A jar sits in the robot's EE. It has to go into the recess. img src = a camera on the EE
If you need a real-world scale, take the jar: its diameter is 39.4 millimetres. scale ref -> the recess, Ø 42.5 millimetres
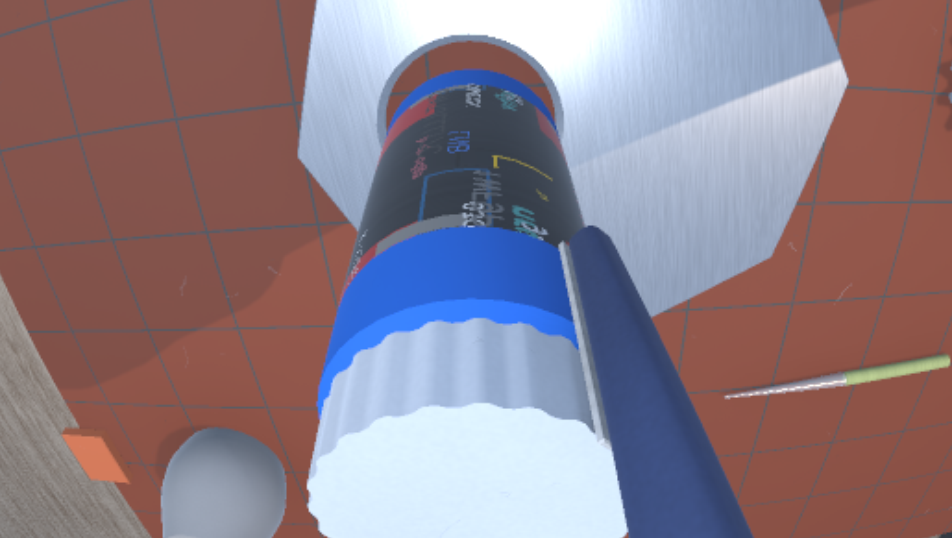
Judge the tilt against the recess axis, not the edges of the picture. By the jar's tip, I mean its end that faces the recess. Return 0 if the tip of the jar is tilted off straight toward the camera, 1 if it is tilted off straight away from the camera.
0
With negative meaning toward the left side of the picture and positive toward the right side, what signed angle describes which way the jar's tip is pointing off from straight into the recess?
-3°
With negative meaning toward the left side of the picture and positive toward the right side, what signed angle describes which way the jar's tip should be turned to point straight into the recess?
+3°
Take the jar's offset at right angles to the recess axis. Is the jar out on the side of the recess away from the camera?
Yes
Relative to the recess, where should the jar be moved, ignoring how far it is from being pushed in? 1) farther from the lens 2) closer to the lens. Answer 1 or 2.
2
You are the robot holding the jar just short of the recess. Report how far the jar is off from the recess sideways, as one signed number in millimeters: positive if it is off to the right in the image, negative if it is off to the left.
+1 mm
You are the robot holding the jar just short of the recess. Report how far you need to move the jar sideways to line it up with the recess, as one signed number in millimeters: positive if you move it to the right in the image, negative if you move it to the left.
-1 mm
